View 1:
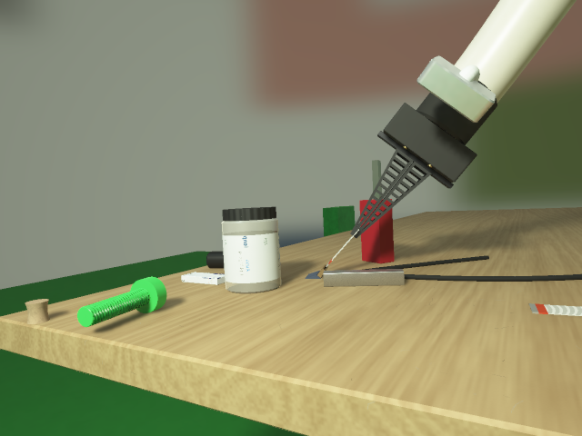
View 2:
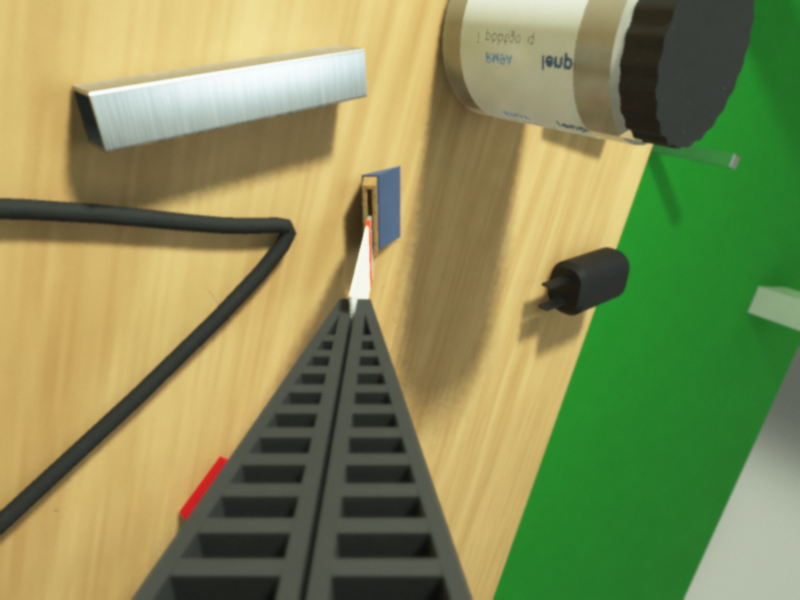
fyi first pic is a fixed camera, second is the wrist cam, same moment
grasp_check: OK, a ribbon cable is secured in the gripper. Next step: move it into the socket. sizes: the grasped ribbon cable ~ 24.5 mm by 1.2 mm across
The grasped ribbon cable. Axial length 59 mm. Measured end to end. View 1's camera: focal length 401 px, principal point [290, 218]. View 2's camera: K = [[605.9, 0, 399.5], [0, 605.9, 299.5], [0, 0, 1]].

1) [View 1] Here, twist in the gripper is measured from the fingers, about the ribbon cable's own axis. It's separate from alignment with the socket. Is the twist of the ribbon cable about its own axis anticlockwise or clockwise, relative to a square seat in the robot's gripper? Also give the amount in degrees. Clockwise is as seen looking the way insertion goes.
0.0°
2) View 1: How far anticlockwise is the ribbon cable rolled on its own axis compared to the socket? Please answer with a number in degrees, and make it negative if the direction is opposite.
0.0
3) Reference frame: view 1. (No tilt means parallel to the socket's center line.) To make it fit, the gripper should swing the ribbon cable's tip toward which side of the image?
Right
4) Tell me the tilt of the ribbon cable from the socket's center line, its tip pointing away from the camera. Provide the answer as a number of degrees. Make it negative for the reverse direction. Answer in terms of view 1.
-1.8
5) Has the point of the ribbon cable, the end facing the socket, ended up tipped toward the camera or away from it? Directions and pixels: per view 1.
Toward the camera
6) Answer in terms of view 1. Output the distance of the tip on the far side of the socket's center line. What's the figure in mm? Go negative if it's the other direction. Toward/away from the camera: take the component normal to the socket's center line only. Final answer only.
9
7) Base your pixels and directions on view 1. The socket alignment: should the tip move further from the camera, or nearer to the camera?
nearer
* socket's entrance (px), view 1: [325, 267]
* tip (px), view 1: [327, 265]
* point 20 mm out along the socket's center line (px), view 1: [335, 254]
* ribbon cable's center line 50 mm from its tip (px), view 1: [354, 234]
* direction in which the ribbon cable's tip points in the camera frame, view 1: [-0.64, 0.76, 0.14]
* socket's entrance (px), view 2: [369, 222]
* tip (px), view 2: [370, 246]
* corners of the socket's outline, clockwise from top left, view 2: [366, 189], [371, 189], [372, 254], [368, 254]
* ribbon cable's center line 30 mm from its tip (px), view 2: [362, 284]
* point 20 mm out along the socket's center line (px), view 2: [367, 243]
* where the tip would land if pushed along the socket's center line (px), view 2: [370, 245]
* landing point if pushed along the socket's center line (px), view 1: [326, 266]
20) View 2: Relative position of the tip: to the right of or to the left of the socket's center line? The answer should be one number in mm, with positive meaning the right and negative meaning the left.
1
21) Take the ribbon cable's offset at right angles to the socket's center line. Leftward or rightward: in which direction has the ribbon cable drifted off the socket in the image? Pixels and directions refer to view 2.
Rightward
